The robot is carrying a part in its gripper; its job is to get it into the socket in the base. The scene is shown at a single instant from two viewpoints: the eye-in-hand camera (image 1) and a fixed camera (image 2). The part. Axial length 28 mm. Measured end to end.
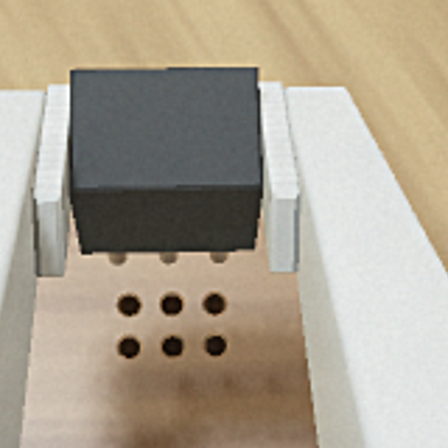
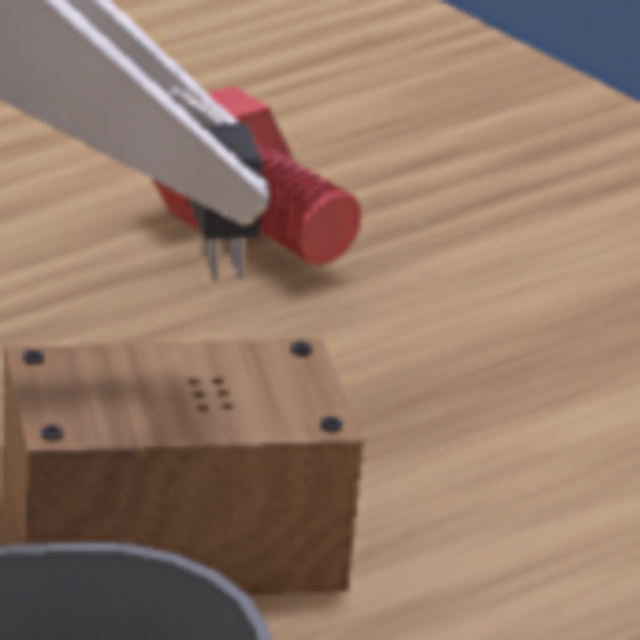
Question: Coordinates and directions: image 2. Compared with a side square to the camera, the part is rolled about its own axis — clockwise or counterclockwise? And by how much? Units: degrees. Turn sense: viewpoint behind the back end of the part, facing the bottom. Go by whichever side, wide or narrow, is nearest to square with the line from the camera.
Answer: Unclear from this view: probably between 0° and 29° counterclockwise. A closer look or another angle would help.

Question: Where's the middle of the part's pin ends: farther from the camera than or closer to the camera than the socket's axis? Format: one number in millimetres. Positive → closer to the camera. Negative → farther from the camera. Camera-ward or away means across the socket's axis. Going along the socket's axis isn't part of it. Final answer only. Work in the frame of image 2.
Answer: -0.5

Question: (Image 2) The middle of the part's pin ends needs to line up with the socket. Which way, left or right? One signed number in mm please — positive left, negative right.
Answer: 0.6

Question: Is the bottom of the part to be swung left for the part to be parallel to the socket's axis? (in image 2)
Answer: yes

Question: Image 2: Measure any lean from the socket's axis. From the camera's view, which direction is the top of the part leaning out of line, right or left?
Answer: Left
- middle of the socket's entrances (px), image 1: (172, 325)
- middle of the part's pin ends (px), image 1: (168, 230)
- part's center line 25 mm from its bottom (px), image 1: (165, 139)
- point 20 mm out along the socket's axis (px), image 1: (172, 268)
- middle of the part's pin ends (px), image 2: (223, 265)
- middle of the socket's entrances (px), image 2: (211, 393)
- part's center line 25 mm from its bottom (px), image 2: (226, 154)
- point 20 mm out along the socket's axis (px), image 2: (217, 308)
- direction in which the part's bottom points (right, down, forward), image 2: [0.04, 0.87, 0.48]
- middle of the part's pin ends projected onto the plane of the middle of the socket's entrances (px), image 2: (213, 392)
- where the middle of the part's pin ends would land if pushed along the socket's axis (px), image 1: (169, 319)

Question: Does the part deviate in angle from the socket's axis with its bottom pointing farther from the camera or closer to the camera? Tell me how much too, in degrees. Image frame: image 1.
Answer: farther, 2°

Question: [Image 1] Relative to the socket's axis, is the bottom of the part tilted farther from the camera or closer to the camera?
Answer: farther

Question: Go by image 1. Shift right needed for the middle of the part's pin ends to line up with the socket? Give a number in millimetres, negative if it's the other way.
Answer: 0.3
